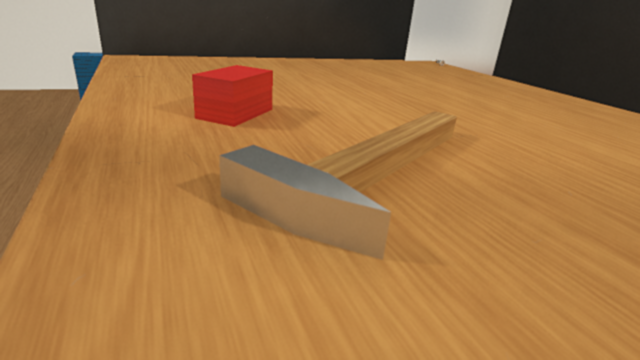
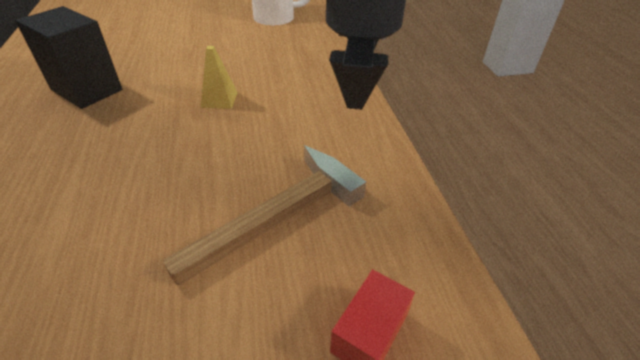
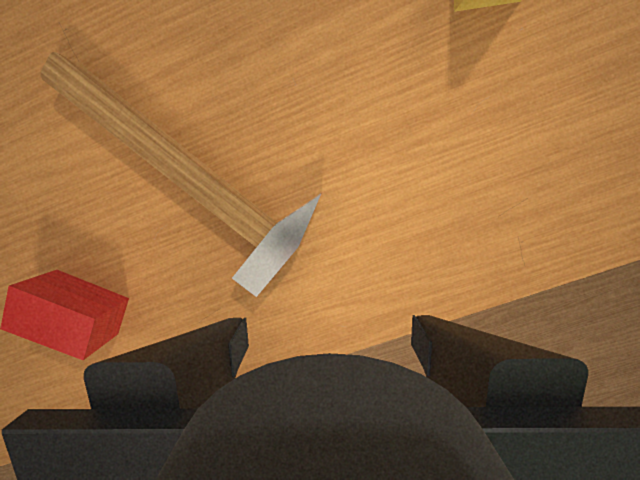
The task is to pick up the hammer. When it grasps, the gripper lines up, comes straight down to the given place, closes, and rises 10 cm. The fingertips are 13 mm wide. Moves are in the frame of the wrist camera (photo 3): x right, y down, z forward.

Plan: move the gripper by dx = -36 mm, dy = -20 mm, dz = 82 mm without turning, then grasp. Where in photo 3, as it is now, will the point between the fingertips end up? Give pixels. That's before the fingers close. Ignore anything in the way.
(273, 262)

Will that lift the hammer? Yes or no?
Yes
